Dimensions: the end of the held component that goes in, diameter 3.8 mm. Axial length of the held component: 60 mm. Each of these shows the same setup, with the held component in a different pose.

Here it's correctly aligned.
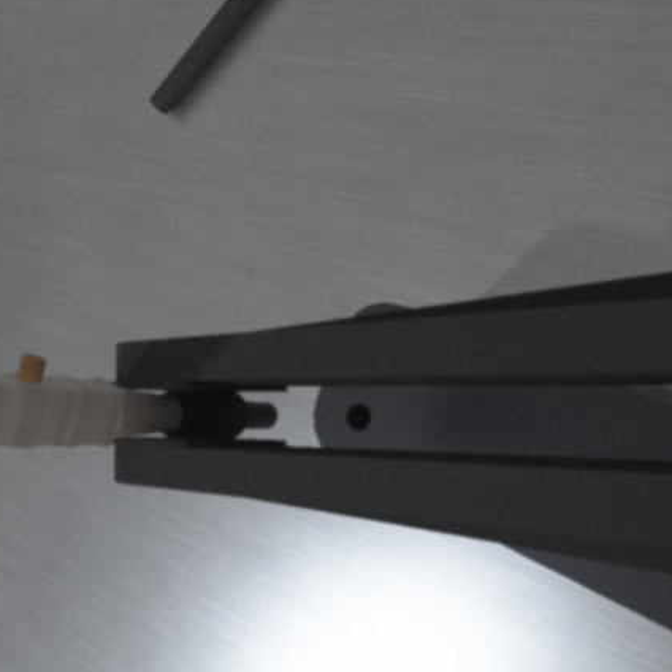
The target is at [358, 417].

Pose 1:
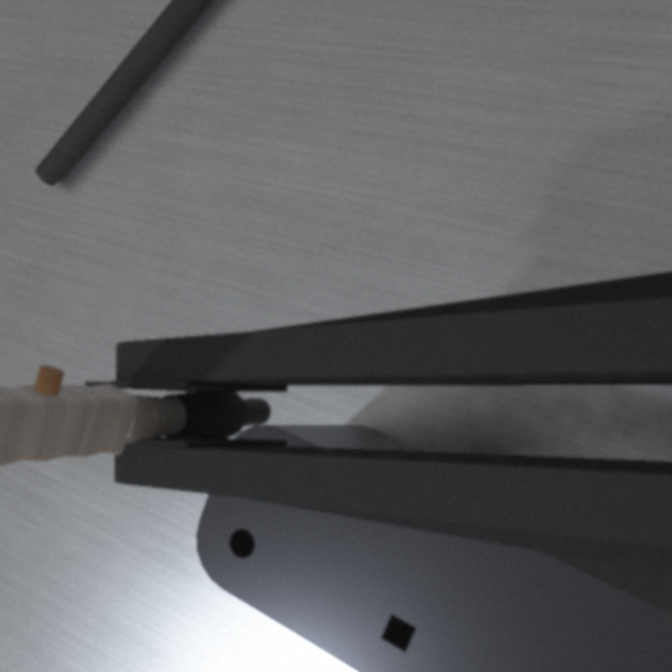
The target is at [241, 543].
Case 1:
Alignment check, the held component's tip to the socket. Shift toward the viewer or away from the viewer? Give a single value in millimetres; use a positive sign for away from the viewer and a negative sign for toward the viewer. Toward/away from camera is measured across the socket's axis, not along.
9.0
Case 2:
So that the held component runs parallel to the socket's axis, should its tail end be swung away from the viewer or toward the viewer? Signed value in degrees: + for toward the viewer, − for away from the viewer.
0
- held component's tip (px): [259, 411]
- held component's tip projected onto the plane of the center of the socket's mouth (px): [282, 412]
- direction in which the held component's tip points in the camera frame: [0.59, -0.07, 0.80]
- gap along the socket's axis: 6.7 mm

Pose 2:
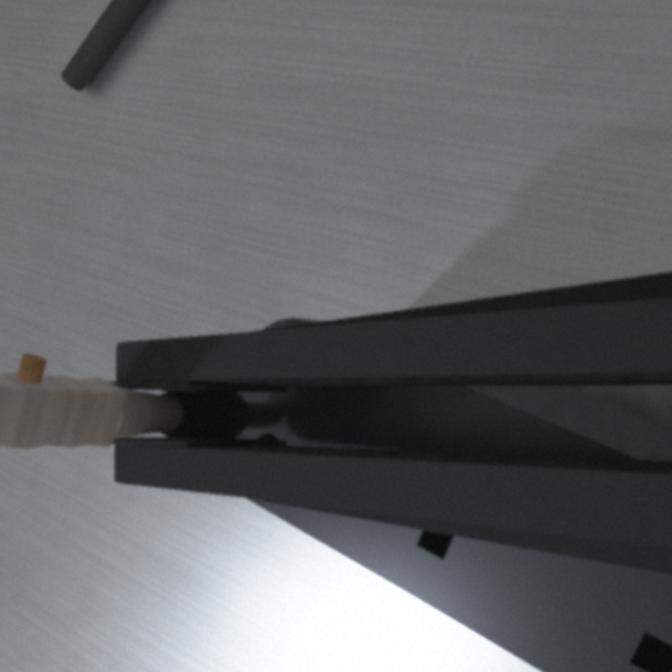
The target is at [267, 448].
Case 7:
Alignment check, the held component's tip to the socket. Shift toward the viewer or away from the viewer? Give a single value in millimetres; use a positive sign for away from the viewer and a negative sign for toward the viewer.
0.5
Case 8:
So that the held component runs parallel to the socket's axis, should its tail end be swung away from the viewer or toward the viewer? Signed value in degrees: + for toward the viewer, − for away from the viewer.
0
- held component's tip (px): [267, 415]
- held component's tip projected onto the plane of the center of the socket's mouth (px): [268, 415]
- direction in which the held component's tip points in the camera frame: [0.65, -0.03, 0.76]
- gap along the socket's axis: 0.2 mm
